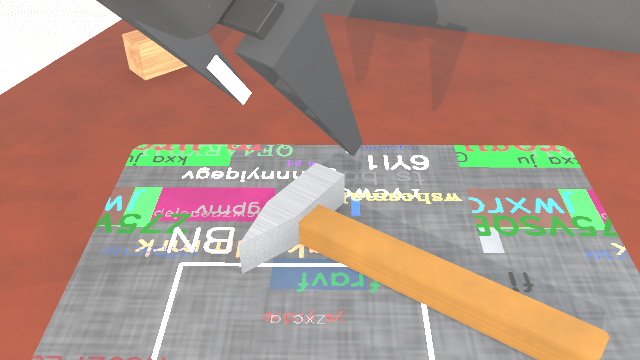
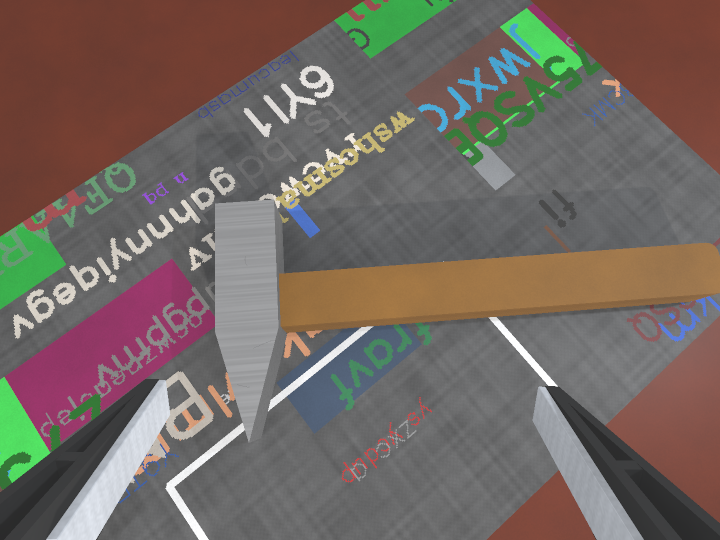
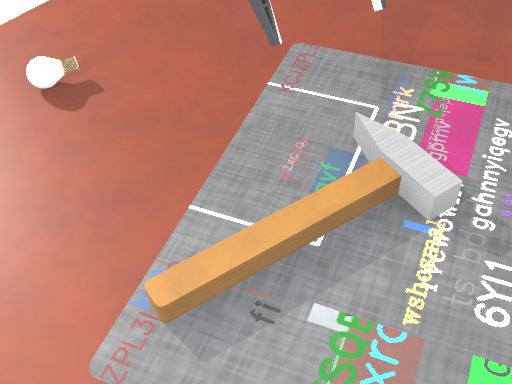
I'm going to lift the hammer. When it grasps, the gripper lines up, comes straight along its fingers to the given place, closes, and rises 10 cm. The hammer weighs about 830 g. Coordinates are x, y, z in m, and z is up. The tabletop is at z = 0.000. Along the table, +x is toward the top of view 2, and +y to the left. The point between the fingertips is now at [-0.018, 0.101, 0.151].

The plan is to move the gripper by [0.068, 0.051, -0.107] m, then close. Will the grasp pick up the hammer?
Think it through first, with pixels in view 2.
Open fingertips: [157, 255] and [337, 259]
Their height above the table: 0.044 m
Way in: clear.
Between the pads: nothing. They close 0.012 m short of it.
Answer: No

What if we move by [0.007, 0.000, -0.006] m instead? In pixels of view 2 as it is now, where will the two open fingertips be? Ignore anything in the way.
[179, 370] and [524, 376]

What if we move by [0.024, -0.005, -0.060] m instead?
[248, 330] and [483, 335]

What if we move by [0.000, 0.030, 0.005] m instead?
[28, 396] and [413, 403]

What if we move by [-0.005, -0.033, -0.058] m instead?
[321, 412] and [568, 416]

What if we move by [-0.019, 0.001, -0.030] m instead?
[197, 466] and [501, 470]

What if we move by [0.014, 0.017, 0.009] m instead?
[86, 331] and [468, 338]

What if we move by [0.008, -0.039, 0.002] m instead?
[331, 364] and [694, 370]

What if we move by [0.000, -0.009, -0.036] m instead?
[241, 399] and [523, 403]
